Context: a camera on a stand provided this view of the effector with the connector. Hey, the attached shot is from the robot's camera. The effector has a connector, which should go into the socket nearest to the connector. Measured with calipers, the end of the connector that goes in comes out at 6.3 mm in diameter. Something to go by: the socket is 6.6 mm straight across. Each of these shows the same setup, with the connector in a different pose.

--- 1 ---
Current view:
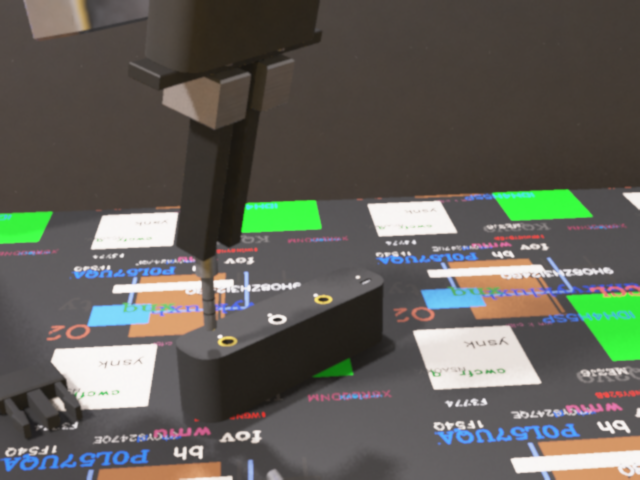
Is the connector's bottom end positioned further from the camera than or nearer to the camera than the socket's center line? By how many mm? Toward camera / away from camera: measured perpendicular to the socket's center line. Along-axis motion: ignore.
5.4 mm nearer
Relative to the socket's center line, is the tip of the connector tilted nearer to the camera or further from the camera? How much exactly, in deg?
0 degrees
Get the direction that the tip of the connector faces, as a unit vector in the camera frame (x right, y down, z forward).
[0.01, 0.92, 0.40]

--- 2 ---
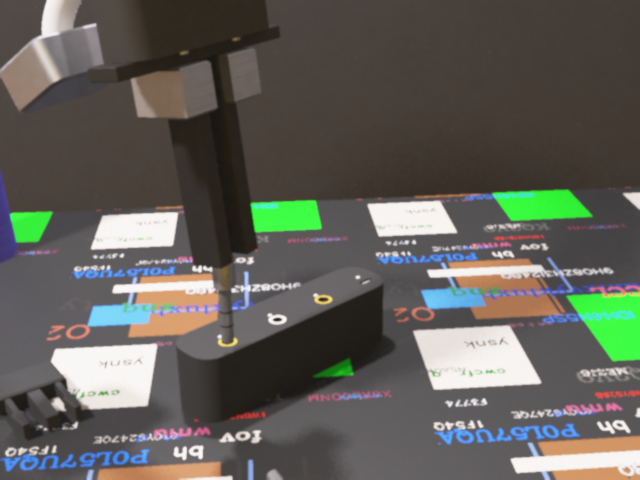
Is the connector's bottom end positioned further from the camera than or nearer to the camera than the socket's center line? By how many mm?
11.2 mm nearer
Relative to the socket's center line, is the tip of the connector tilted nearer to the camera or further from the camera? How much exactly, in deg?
0 degrees
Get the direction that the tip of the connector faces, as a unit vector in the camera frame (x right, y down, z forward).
[0.02, 0.92, 0.39]

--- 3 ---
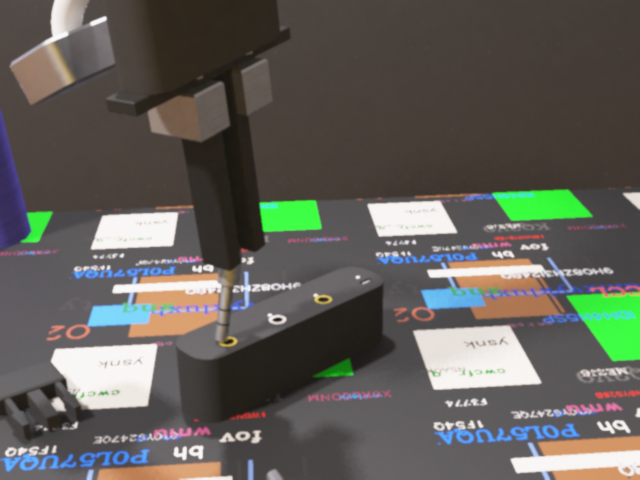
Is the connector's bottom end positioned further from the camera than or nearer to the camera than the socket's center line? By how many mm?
0.2 mm nearer
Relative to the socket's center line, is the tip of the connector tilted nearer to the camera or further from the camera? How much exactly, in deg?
10 degrees nearer
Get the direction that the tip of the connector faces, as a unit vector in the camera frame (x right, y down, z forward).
[-0.13, 0.97, 0.22]

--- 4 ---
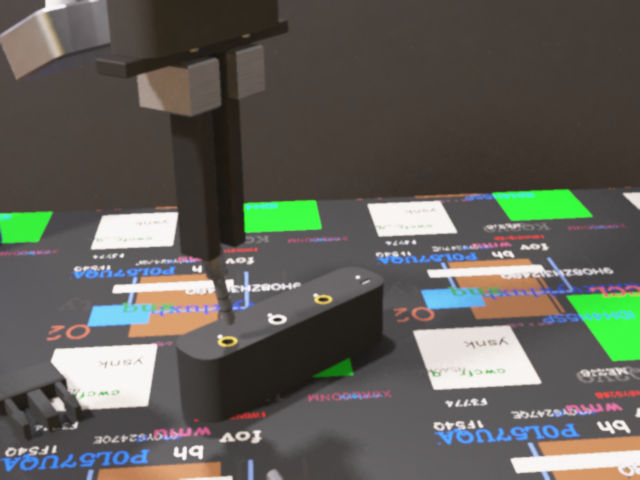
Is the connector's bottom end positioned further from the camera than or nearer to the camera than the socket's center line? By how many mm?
0.8 mm further
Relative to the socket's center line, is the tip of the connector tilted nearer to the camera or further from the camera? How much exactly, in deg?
9 degrees further
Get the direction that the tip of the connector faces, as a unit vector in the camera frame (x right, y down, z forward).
[0.15, 0.83, 0.54]
